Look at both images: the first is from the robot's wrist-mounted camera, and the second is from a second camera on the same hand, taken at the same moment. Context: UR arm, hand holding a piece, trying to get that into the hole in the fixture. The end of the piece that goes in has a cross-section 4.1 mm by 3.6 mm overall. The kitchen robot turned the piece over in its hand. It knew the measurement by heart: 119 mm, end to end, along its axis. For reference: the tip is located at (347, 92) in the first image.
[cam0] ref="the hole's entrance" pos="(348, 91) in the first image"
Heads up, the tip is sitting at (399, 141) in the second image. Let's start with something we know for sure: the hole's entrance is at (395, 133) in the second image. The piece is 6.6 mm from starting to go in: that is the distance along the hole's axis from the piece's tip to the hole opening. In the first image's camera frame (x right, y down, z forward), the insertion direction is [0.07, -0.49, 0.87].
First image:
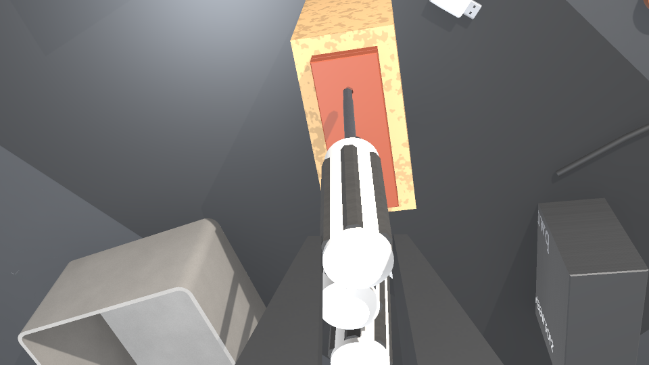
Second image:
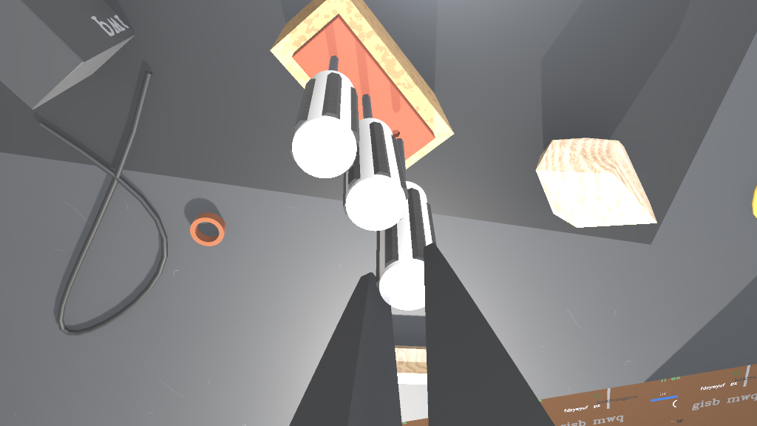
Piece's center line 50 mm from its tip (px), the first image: (350, 146)
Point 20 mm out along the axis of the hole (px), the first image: (346, 109)
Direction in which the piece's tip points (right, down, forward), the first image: [0.01, -0.50, 0.87]
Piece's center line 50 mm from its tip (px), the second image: (402, 188)
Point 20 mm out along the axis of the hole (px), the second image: (399, 148)
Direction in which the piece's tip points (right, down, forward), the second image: [0.01, -0.50, 0.87]
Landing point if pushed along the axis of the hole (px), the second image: (398, 136)
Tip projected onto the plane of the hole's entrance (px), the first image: (347, 86)
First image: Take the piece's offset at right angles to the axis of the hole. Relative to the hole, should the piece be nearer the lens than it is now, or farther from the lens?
Farther
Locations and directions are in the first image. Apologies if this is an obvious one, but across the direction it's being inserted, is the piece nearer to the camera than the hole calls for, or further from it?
nearer
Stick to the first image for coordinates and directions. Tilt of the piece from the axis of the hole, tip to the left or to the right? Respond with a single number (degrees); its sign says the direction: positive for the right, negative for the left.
-3
